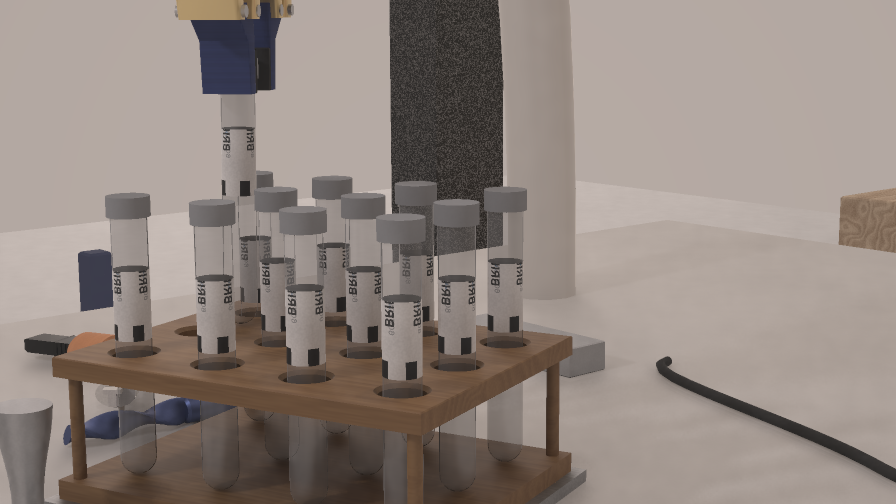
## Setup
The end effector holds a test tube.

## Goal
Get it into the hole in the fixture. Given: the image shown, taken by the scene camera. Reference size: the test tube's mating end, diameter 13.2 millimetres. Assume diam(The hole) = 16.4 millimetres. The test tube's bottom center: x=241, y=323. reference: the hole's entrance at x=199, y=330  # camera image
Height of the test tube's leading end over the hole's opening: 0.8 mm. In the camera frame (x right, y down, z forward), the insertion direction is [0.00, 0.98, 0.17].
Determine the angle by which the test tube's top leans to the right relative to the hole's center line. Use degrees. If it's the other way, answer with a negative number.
0.9
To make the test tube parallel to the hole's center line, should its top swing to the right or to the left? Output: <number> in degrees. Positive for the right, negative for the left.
-0.9
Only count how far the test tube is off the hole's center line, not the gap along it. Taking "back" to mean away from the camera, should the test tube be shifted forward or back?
forward
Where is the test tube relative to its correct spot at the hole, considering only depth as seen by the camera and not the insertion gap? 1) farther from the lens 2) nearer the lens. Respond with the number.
1
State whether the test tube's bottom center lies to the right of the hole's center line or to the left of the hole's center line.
right
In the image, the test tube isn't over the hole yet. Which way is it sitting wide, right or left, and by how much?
Right, 16.1 mm
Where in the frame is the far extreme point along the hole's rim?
x=199, y=326
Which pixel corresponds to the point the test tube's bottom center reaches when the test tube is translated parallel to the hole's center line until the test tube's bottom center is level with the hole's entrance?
x=241, y=325
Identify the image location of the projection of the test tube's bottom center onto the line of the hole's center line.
x=199, y=328
